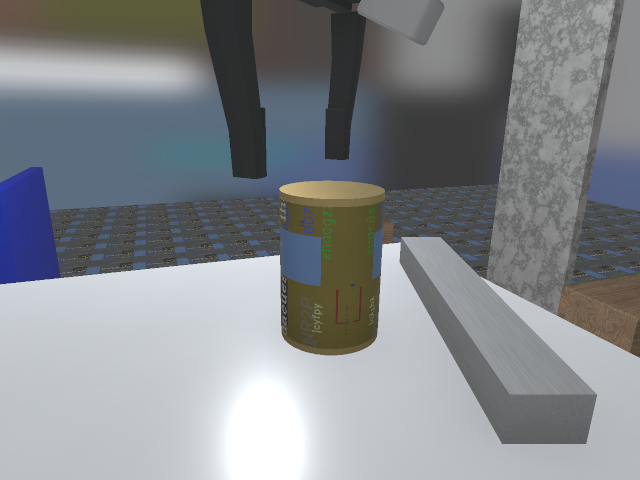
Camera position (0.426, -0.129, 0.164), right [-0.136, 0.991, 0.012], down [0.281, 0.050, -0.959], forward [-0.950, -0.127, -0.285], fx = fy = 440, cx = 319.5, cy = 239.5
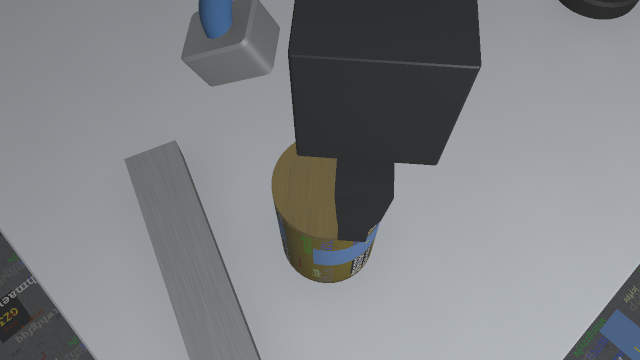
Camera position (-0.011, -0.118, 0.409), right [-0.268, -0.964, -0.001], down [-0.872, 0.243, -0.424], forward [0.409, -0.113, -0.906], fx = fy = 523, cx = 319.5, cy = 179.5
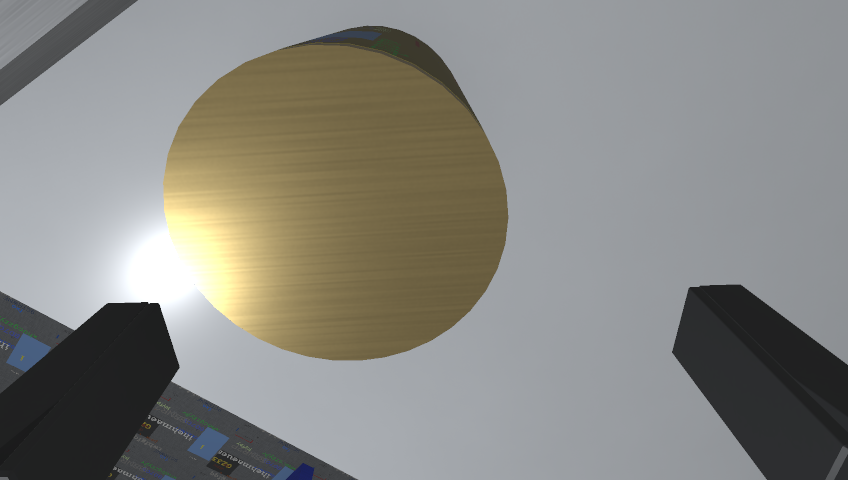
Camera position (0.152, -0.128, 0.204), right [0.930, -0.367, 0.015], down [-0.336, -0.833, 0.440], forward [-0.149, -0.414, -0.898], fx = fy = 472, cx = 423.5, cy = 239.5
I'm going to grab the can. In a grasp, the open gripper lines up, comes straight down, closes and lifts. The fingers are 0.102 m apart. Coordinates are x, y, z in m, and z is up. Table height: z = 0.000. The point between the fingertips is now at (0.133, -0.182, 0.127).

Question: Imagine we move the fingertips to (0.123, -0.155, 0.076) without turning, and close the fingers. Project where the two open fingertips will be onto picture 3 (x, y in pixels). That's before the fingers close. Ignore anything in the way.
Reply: (169, 158) and (539, 147)

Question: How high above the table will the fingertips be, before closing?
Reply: 0.076 m

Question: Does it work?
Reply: Yes.

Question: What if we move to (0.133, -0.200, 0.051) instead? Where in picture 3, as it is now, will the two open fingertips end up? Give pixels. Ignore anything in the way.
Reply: (298, 242) and (580, 233)
